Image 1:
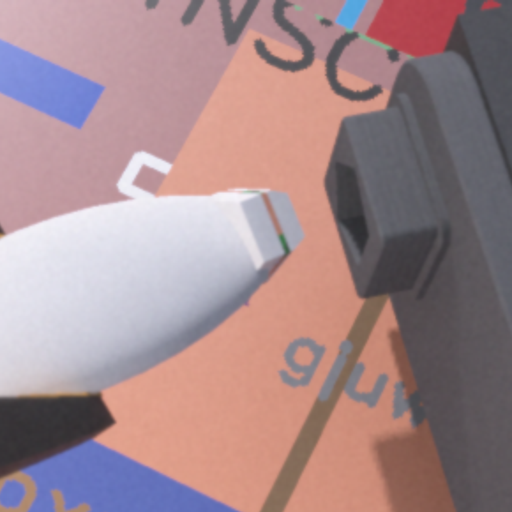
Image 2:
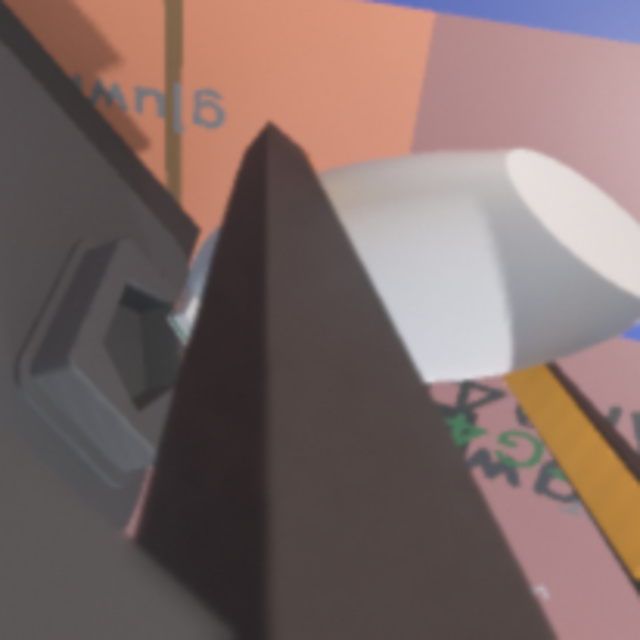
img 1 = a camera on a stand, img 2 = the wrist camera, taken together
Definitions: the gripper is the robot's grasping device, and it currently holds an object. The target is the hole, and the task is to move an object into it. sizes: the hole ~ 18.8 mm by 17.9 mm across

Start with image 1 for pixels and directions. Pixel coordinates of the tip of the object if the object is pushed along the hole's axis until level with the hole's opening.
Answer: (346,209)

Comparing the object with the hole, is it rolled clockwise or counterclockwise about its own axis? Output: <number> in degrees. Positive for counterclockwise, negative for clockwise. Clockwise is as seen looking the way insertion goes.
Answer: -0.7

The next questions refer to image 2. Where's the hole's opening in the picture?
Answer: (145,342)

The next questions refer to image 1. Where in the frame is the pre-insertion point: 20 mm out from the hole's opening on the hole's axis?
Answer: (238,232)

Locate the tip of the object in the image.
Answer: (278,223)

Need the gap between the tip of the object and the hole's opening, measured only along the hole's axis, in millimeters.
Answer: 12.3 mm

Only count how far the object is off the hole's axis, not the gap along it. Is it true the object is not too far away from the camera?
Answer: No

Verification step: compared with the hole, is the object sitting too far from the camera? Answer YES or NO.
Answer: YES

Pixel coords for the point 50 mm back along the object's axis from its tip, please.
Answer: (43,316)

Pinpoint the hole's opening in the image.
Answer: (350,210)

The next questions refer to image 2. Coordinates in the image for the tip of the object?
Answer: (211,319)

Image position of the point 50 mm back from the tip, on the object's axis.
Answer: (393,273)

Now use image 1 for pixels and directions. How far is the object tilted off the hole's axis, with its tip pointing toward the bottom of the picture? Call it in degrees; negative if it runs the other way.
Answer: -8.4

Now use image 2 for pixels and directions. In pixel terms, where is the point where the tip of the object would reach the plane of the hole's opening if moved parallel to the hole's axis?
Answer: (155,334)

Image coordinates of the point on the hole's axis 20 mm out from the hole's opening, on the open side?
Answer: (239,316)

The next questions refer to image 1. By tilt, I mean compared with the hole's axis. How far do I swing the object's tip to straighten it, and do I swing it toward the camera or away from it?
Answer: 26.0°, toward the camera

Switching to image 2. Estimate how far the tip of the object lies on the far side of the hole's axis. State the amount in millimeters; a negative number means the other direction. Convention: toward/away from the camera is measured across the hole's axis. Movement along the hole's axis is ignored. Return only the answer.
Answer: 2.7

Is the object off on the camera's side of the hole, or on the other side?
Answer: the other side
